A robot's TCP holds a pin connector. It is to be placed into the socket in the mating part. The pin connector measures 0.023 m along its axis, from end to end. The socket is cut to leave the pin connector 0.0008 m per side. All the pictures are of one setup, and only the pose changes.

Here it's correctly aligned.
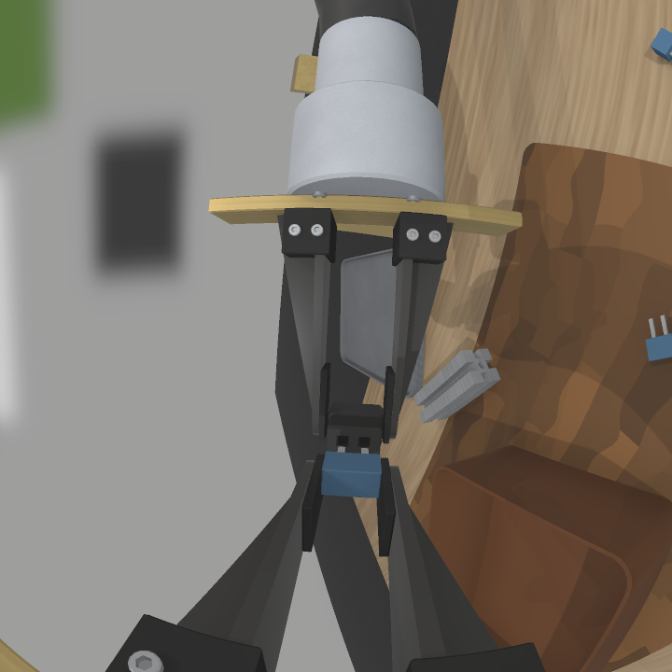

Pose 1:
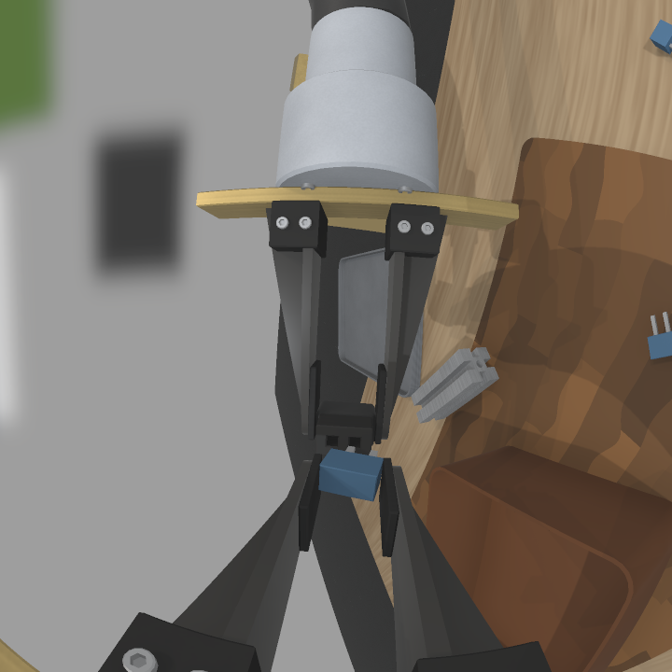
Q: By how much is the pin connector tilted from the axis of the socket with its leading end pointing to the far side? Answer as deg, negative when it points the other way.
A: +0.1
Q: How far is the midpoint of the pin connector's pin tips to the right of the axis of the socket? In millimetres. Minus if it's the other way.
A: +6.9
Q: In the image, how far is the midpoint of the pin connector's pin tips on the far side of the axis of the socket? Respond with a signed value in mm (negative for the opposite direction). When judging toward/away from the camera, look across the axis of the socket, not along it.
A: +1.7
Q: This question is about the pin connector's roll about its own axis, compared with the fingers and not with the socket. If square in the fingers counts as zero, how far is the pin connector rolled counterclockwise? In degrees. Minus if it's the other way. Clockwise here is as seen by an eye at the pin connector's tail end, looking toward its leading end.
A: -2.2
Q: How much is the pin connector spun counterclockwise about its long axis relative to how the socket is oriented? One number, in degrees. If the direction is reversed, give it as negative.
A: -2.2
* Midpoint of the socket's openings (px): (343, 442)
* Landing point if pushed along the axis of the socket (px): (362, 448)
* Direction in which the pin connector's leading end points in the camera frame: [0.27, -0.11, 0.96]

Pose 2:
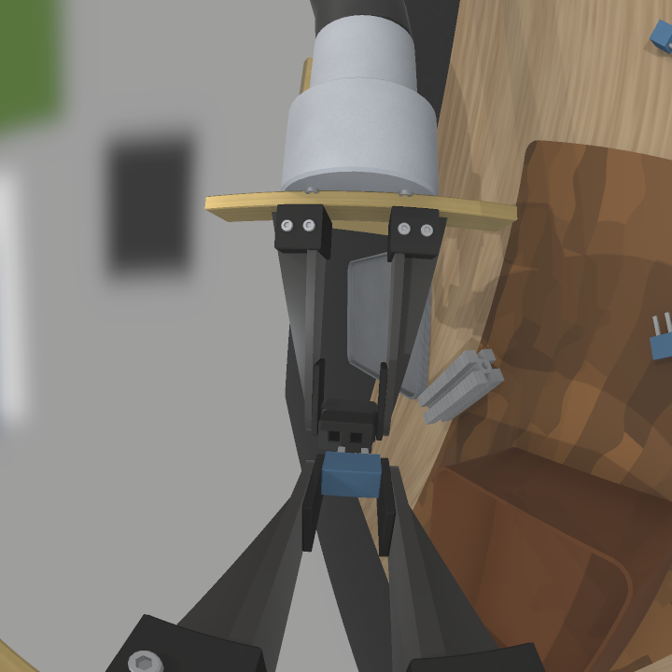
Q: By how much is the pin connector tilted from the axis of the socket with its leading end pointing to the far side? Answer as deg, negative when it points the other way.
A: -0.3
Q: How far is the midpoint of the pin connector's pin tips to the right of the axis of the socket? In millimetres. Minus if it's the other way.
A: +3.5
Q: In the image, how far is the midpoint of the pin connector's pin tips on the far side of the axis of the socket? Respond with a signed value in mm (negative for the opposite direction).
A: +1.5
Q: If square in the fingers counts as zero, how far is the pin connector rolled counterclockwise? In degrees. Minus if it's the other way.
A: 0.0
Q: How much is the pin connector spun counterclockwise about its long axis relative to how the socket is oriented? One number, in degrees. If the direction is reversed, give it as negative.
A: 0.0
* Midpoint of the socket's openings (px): (345, 437)
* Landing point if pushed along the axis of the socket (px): (354, 443)
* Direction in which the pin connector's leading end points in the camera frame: [0.07, -0.13, 0.99]

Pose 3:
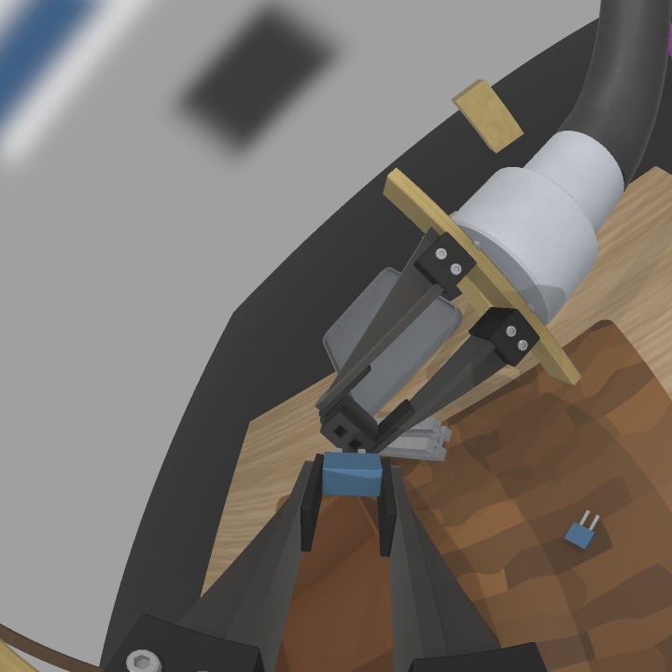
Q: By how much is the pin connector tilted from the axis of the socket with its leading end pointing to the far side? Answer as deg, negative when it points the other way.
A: +2.7
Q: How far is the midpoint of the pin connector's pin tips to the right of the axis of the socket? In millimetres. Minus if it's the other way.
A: +1.2
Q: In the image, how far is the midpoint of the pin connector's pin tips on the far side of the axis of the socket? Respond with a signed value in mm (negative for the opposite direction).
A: -1.9
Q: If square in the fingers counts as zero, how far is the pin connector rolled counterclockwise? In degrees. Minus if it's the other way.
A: +0.1
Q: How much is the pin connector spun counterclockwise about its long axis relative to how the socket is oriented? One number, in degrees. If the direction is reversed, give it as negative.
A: +41.5
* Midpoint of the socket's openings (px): (347, 438)
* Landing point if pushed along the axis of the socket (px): (351, 434)
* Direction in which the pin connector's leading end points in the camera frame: [0.01, -0.09, 1.00]

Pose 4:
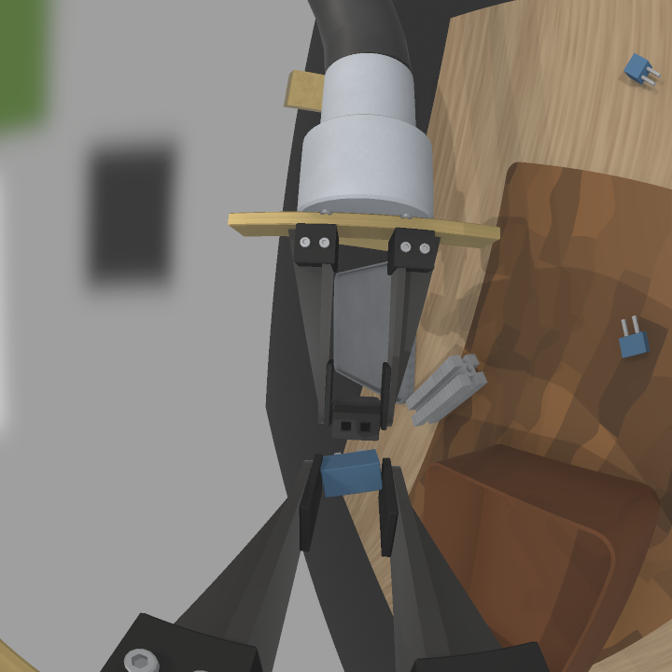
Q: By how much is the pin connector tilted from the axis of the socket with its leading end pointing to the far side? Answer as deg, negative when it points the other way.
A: +4.4
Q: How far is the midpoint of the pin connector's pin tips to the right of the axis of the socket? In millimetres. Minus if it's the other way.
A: -2.5
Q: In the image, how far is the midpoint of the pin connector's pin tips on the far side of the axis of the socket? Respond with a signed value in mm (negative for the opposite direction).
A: +1.5
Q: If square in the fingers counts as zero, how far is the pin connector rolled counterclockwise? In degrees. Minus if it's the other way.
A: +11.2
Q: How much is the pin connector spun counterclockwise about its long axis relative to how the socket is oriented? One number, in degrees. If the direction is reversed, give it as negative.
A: +10.9
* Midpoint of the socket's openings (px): (355, 427)
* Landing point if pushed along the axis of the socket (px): (349, 430)
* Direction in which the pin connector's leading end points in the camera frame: [-0.01, -0.01, 1.00]

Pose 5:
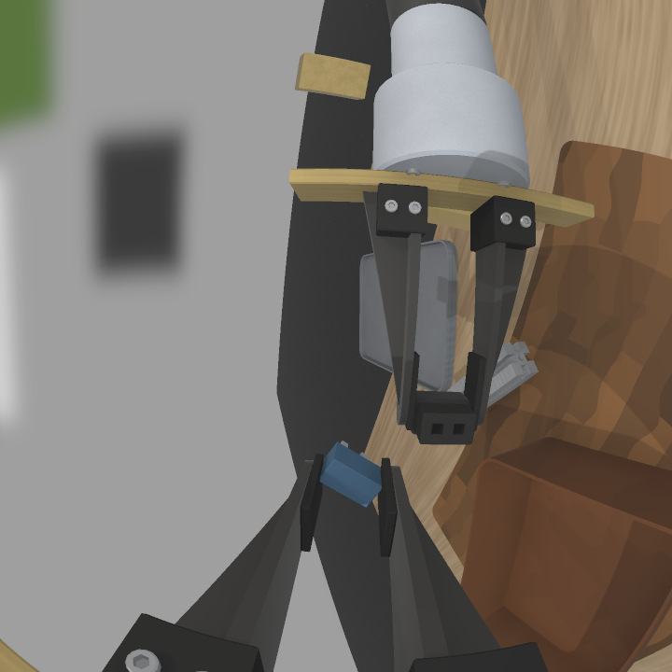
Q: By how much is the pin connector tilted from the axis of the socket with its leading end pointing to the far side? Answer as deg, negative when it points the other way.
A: 0.0
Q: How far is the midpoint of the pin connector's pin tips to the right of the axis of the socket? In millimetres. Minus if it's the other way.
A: -34.2
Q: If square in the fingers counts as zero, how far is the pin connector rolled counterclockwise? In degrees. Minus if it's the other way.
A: -30.3
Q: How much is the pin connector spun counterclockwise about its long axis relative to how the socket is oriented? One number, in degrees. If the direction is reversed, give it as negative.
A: -30.3
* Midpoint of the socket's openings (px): (448, 429)
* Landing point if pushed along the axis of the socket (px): (353, 448)
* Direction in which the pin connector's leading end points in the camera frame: [0.07, -0.13, 0.99]

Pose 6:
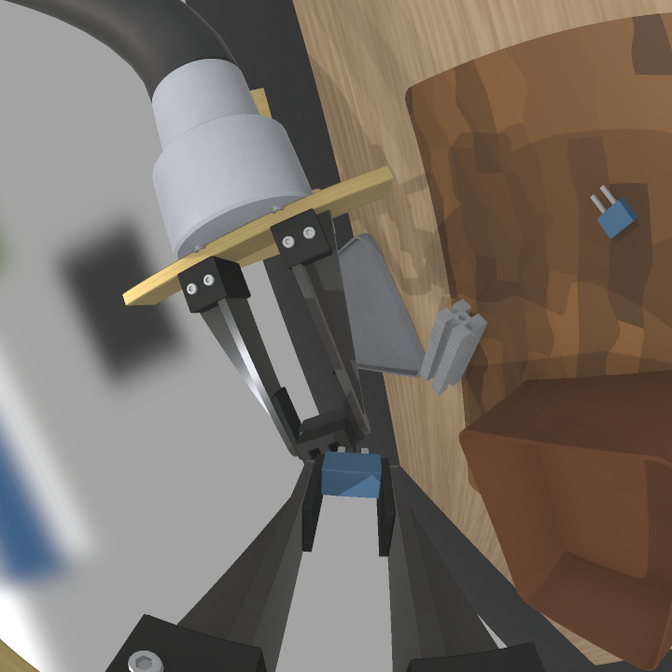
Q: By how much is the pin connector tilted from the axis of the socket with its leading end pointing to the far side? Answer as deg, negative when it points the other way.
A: 0.0
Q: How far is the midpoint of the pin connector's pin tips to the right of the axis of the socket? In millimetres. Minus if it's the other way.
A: +9.8
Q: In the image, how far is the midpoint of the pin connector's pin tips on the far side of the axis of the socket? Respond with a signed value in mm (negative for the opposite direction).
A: -5.4
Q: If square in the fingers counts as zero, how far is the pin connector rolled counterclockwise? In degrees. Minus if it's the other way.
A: 0.0
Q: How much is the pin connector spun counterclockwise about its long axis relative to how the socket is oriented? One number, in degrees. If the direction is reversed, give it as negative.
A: -24.7
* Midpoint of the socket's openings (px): (325, 451)
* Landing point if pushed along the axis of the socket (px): (353, 442)
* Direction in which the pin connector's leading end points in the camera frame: [0.07, -0.13, 0.99]

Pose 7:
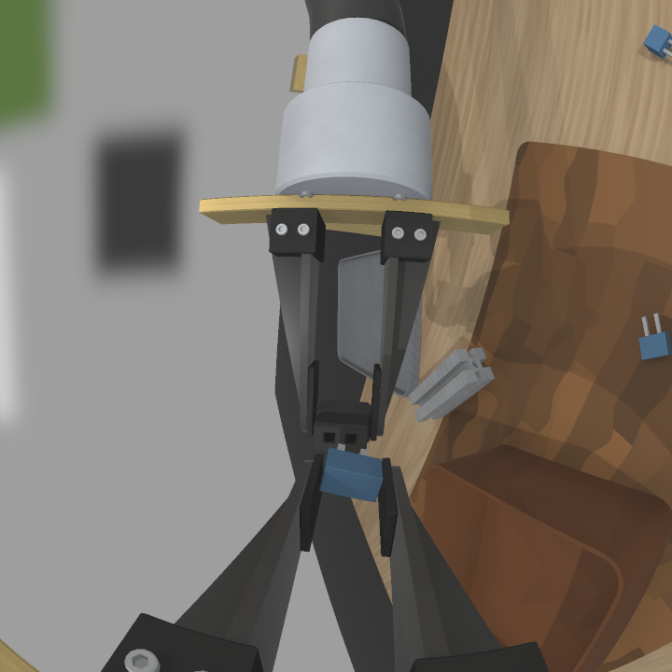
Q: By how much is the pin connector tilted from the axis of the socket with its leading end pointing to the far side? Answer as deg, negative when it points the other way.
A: -1.6
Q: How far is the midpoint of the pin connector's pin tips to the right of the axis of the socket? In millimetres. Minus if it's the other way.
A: +4.7
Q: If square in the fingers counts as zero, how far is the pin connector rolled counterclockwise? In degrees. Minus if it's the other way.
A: -11.2
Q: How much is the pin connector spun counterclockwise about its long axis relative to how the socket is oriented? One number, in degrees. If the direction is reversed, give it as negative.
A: -11.2
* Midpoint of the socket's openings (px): (340, 438)
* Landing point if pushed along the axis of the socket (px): (353, 439)
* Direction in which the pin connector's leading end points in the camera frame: [0.05, -0.16, 0.99]
